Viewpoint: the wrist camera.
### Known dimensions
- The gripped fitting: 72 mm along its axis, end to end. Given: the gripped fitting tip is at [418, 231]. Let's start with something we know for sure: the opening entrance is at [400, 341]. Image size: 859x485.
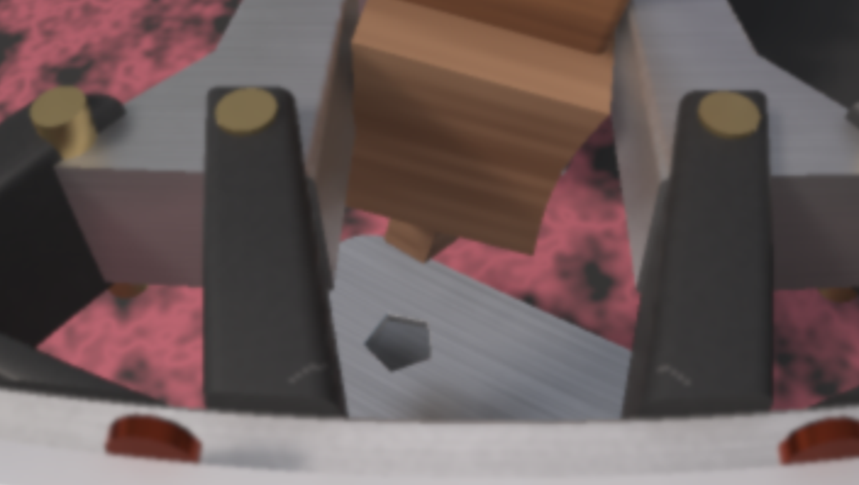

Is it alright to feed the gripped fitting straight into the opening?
No. Swing the gripped fitting's top 12° to the left and 7° away from the viewer, pivoting on its leading end. Turn it 22° clockwise, as seen from its top. Move the gripped fitting 3.6 mm to the left and 0.9 mm toward the viewer. Then push it straight in.
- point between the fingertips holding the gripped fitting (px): [485, 18]
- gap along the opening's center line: 23.6 mm
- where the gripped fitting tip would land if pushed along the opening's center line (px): [425, 334]
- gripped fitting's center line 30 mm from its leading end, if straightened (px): [408, 44]
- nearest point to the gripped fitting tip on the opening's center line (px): [390, 239]
